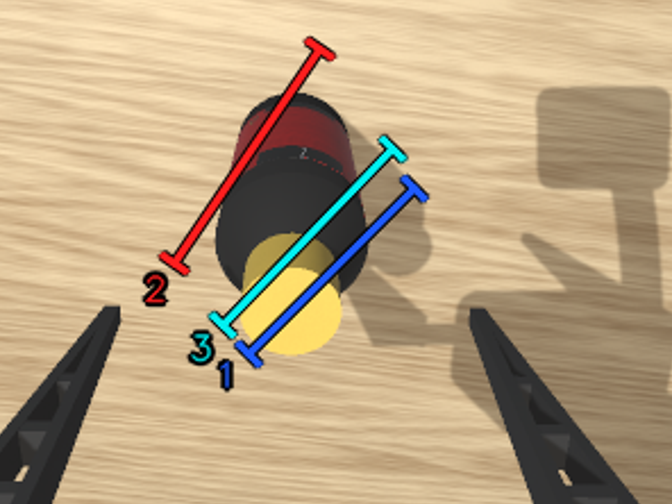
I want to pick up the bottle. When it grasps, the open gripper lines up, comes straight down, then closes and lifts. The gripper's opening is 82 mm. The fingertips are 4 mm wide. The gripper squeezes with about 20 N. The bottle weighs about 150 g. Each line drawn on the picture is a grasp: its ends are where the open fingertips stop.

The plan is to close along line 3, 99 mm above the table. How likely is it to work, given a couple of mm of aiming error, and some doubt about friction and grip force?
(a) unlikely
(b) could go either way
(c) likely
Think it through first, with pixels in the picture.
Open fingertips: (222, 325) and (392, 148)
Way in: clear.
The fingers overlap it by 33 mm from their tips.
Width at the pads: 41 mm
Once gripped, the pads press on it about 30° from head-on.
Weight: about 150 g
Center of mass: (292, 197), 0 mm horizontally from the middle of where it's gripped
The pads can hold that.
Answer: c
